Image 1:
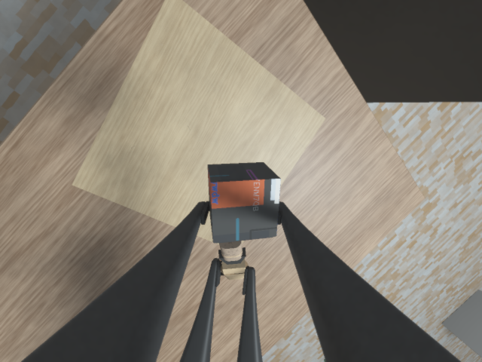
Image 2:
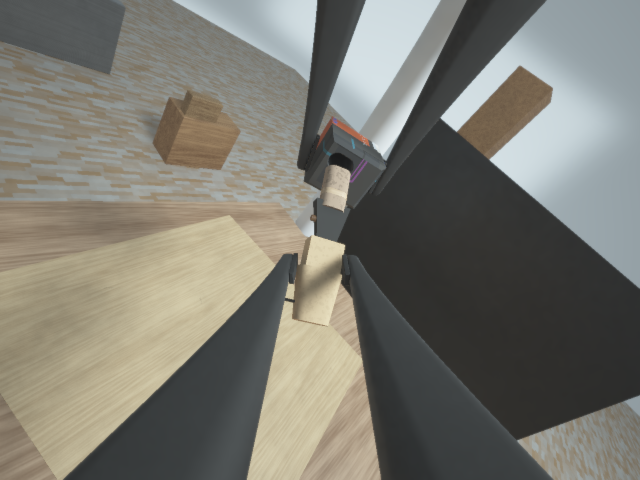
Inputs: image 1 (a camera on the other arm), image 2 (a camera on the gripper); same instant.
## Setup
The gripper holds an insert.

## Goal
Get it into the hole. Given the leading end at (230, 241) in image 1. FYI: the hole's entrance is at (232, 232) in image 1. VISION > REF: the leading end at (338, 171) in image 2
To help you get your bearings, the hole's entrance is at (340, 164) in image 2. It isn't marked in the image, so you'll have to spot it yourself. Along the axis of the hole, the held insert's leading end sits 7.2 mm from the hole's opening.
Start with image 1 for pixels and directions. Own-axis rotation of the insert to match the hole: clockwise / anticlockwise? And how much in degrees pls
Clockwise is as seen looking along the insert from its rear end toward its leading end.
Clockwise, 6 deg
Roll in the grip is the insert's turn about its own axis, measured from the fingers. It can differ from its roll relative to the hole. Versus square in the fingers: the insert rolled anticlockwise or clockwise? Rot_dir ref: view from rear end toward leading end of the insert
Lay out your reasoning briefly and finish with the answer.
Across its leading end, its midline runs from (219, 242) to (241, 240)
Square in the fingers, that would run from (220, 238) to (240, 244)
So it's rolled about 21° clockwise
Final answer: Clockwise
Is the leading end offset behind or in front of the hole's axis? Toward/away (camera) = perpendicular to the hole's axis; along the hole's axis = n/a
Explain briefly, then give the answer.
Image 1: leading end at (230, 241), hole at (232, 232)
Image 2: leading end at (338, 171), hole at (340, 164)
Let g be the gap along the axis, d the offset away from image 1's camera, and s the offset to the right in image 1
s ≈ -1.1 mm
In image 1 it looks 5.2 mm out along the axis: 0.84 g - 0.55 d = 5.2
In image 2 it looks 3.6 mm out along the axis: 0.4 g + 0.79 d + 0.47 s = 3.6
Solving: g = 7.2 mm, d = 1.6 mm
Final answer: Behind
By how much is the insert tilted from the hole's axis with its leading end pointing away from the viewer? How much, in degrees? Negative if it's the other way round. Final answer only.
-33
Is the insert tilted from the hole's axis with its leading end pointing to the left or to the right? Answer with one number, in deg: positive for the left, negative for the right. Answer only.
3
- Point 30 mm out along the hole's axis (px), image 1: (232, 273)
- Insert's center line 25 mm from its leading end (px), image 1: (232, 255)
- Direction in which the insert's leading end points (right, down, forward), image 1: [-0.02, -0.59, -0.81]
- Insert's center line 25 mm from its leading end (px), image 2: (330, 213)
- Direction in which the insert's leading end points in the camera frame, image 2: [0.18, -0.93, 0.34]
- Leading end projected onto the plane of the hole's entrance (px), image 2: (337, 165)
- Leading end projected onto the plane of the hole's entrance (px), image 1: (230, 231)
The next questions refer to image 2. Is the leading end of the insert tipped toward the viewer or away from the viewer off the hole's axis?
Toward
